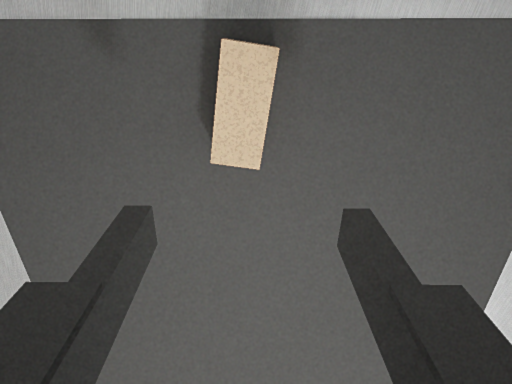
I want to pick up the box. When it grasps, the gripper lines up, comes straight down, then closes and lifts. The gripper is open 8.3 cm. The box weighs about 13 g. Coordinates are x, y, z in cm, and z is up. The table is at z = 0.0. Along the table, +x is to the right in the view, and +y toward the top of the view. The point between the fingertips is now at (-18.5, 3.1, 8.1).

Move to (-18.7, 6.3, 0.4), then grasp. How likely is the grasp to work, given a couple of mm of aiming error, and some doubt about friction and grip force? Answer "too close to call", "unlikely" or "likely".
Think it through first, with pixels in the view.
Open fingertips: (179, 112) and (311, 115)
Their height above the table: 0.4 cm
Way in: clear.
The fingers overlap it by 2.2 cm from their tips.
Width at the pads: 3.0 cm
Once gripped, the pads press on it head-on.
Weight: about 13 g
Center of mass: (242, 105), 0.7 cm horizontally from the middle of where it's gripped
The pads can hold that.
Answer: likely
